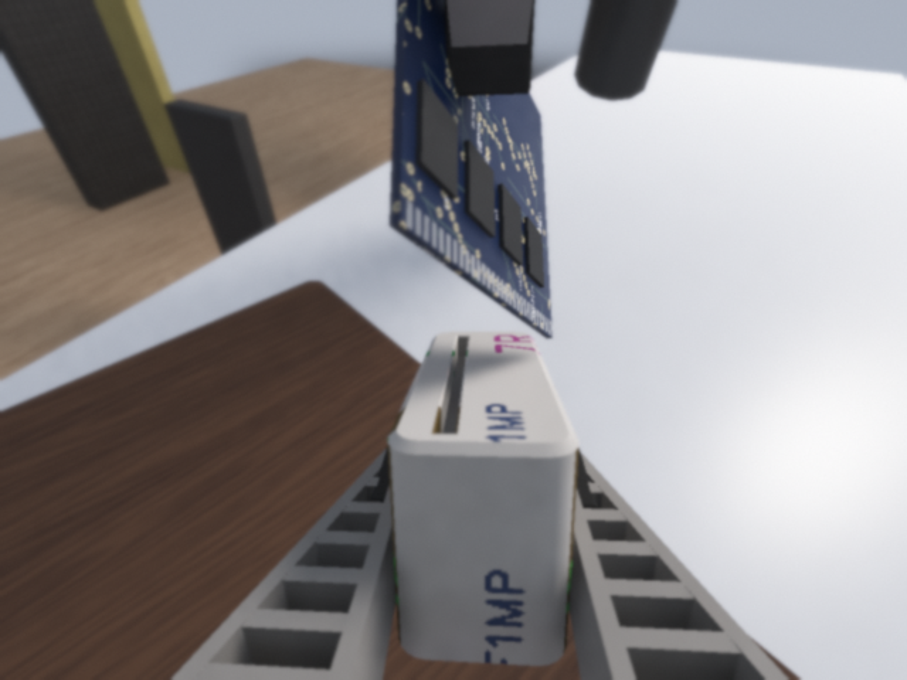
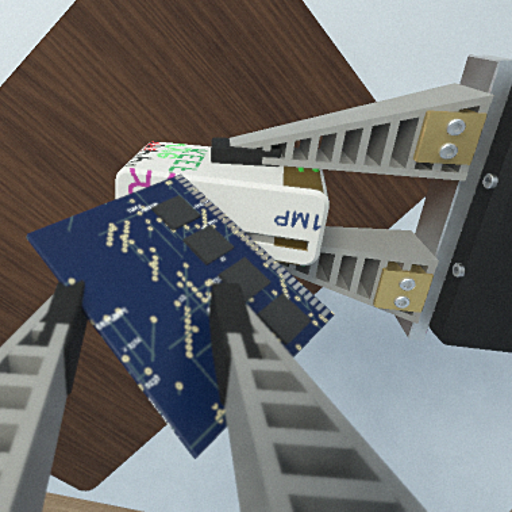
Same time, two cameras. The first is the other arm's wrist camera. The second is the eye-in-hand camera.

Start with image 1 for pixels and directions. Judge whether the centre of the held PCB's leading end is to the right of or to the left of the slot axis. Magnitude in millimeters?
right, 7.9 mm
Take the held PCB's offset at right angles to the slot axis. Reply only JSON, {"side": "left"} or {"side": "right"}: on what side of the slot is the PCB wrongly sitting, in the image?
{"side": "right"}
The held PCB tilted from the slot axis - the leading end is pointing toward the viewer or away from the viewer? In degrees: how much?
toward, 28°
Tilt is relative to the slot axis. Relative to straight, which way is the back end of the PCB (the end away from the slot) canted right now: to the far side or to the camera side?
Far side
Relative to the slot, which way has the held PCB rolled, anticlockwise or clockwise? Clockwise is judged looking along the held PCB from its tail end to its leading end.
clockwise
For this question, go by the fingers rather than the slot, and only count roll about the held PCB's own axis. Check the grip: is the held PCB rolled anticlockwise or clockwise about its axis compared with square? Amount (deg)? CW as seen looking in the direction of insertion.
clockwise, 24°
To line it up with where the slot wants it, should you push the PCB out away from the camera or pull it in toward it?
Push out
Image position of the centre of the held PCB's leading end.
[497, 300]
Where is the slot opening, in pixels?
[456, 368]
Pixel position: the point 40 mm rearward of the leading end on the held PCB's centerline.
[492, 108]
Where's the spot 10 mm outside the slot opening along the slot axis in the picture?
[456, 323]
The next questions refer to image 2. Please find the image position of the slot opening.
[212, 231]
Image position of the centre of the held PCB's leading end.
[249, 238]
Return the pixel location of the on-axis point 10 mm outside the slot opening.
[208, 244]
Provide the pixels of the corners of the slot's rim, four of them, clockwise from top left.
[128, 214], [308, 242], [307, 250], [128, 221]
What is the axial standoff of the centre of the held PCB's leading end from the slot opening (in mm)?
16.9 mm
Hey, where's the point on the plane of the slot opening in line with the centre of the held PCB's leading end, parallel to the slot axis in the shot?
[253, 216]
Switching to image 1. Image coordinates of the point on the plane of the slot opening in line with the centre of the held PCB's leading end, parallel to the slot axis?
[496, 390]
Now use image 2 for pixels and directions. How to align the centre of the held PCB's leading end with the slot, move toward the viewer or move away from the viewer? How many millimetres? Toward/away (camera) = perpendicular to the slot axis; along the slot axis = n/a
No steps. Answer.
away, 9.8 mm
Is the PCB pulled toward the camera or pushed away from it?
pulled
